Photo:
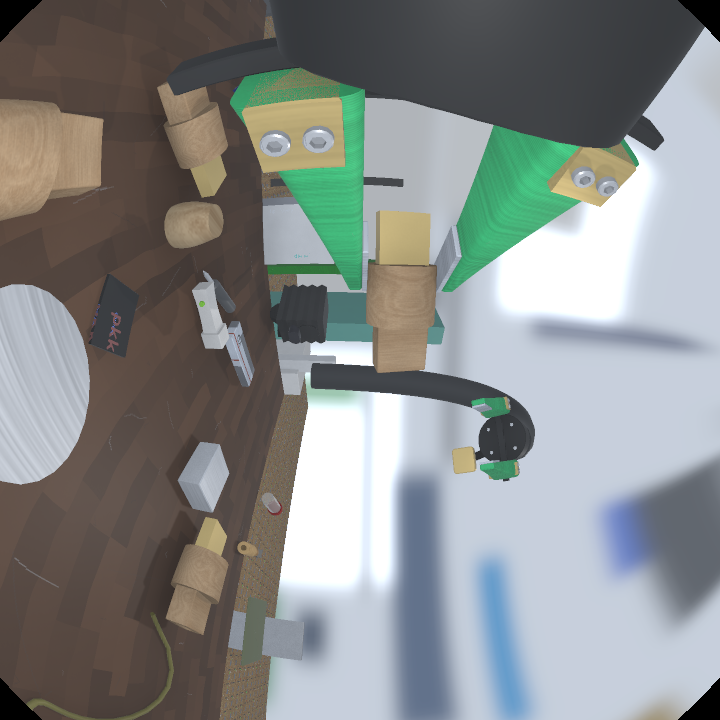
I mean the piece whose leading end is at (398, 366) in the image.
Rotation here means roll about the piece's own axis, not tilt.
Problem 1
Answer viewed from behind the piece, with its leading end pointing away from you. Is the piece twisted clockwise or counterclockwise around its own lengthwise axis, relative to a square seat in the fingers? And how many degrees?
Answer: Counterclockwise, 8.7 degrees
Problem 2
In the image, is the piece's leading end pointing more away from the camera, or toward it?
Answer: Away
